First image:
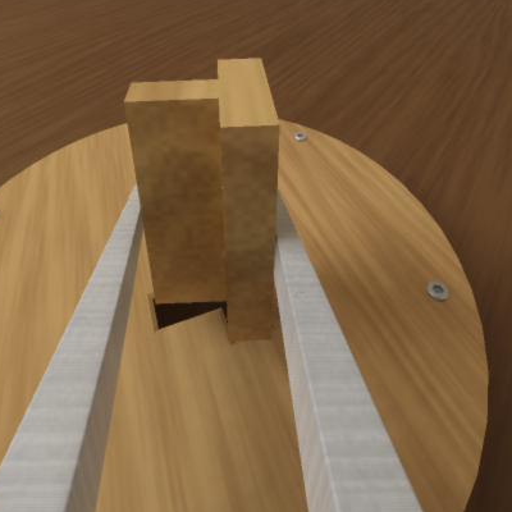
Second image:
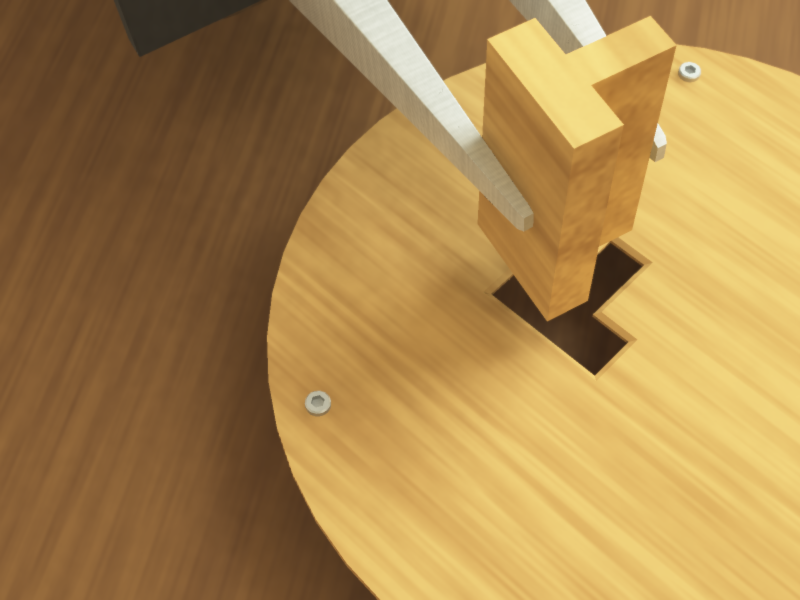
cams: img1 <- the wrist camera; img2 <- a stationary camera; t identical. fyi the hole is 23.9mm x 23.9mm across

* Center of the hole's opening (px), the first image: [205, 294]
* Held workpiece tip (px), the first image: [210, 287]
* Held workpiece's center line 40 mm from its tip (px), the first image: [200, 128]
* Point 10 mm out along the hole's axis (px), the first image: [202, 265]
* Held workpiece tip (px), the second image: [567, 243]
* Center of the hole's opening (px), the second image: [586, 290]
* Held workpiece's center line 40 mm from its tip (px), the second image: [591, 94]
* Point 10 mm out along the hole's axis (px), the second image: [593, 259]
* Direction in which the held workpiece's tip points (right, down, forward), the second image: [0.02, 0.51, 0.86]
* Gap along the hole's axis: 9.4 mm
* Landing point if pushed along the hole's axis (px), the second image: [561, 273]
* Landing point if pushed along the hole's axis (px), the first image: [213, 315]
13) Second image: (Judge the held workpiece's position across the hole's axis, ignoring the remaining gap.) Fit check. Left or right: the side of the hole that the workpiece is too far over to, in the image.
Left
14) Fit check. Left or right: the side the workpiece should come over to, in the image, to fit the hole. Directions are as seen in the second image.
Right
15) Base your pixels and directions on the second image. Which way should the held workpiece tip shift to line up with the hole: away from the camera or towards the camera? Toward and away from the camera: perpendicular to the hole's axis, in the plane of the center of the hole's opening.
Towards
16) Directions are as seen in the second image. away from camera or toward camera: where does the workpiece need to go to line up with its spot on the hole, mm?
toward camera, 2.5 mm
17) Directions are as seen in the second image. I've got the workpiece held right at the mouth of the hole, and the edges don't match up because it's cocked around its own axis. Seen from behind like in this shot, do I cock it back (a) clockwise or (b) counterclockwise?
b
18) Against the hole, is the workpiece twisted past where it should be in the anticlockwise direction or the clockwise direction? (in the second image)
clockwise
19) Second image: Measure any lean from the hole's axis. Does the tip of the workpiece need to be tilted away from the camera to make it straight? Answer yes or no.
no
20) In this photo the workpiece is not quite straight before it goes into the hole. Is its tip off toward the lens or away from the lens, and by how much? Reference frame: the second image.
Away from the lens, 2°
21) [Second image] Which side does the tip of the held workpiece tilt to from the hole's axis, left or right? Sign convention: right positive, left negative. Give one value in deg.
+1
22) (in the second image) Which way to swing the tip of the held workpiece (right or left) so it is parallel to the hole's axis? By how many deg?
Left, 1°
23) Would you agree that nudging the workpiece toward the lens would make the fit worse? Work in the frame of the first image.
Yes
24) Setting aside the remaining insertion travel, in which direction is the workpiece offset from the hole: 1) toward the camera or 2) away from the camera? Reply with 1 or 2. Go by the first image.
1
